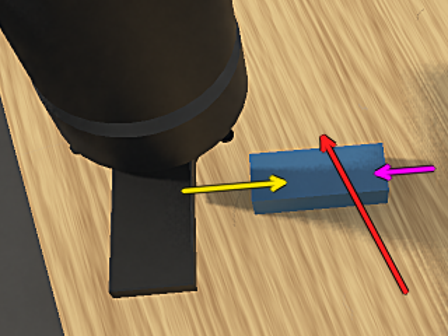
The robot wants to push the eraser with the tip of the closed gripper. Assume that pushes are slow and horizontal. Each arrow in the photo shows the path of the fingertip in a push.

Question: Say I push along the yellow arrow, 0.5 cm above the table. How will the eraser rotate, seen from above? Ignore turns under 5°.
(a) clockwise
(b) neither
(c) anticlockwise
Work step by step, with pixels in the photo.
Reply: The push goes from [183, 190] to [283, 182].
In the photo, it goes mostly right.
The center of mass is at [318, 178].
The push's line passes through the center of mass.
Pushing right, through the center of mass, slides it with almost no turn.
Answer: b
